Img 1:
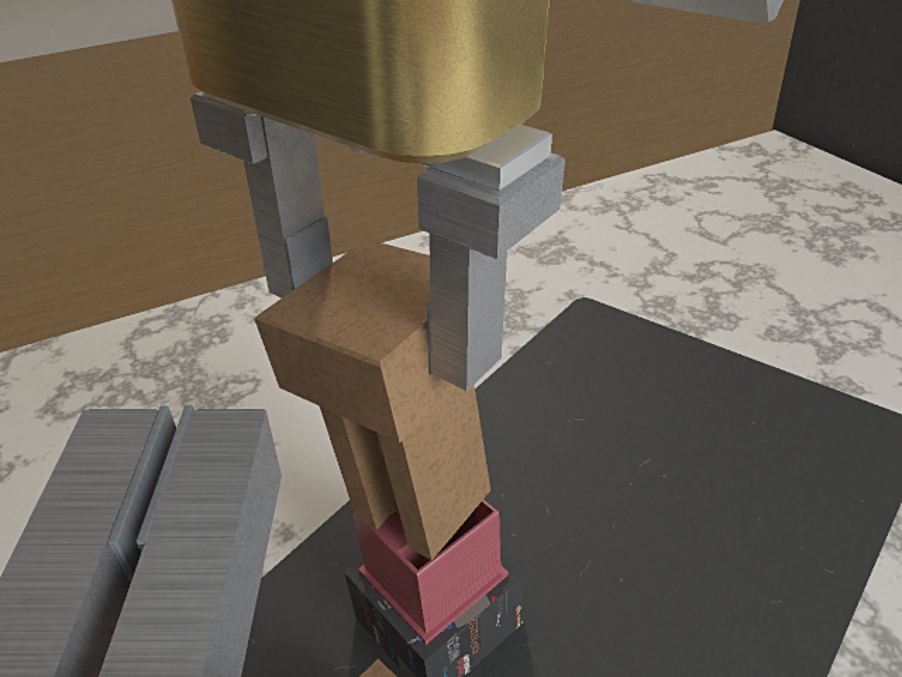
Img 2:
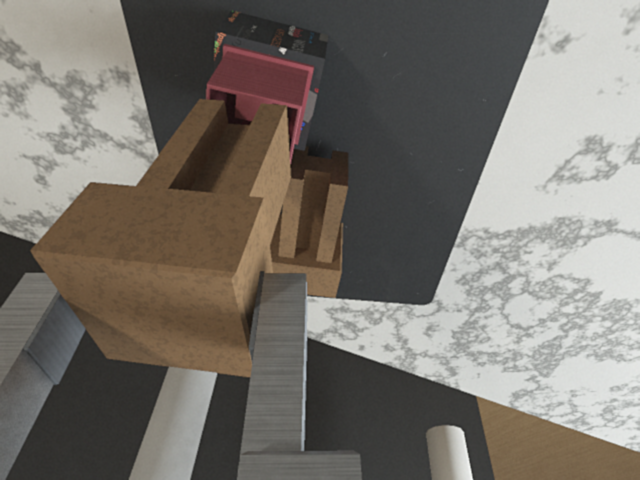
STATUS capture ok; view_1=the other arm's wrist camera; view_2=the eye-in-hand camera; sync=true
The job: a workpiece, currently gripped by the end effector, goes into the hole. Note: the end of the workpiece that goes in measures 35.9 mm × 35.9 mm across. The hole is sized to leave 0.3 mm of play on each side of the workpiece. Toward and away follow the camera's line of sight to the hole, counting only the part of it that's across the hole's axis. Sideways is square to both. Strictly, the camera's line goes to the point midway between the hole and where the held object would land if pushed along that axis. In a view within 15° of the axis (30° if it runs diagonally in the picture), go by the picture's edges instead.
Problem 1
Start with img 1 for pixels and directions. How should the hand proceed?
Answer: Tilt the workpiece's tail end 4.2 degrees right and 2.1 degrees to the near side, pivoting on its tip. Turn it 12.2 degrees clockwise, as seen from its tail end. Then slide it straight in.
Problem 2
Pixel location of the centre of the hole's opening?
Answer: x=424, y=510
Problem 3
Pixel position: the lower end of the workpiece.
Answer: x=423, y=504
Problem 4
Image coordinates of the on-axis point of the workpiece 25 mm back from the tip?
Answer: x=412, y=456
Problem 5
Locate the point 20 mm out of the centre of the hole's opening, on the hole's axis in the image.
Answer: x=420, y=474
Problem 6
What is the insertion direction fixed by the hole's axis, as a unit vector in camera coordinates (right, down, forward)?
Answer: [0.06, 0.79, 0.61]
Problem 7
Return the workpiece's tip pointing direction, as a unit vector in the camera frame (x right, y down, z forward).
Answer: [0.14, 0.80, 0.59]
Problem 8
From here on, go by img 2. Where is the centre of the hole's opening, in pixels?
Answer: x=250, y=137
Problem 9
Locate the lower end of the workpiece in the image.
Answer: x=248, y=140
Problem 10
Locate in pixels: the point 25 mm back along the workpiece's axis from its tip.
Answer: x=231, y=175
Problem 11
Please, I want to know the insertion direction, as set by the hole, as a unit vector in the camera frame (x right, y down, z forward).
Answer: [0.05, -0.68, 0.73]
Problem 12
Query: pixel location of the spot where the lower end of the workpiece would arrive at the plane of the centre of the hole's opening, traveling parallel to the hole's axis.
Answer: x=249, y=136
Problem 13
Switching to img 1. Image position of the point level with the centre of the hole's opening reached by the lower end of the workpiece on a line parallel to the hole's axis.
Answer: x=424, y=510
